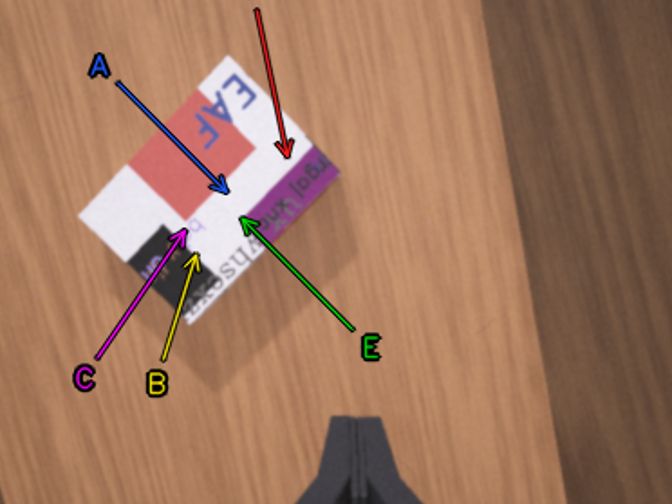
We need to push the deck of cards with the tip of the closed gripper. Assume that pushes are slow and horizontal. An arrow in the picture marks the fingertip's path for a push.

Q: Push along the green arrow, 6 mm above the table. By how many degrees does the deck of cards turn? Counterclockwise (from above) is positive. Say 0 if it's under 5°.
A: 0
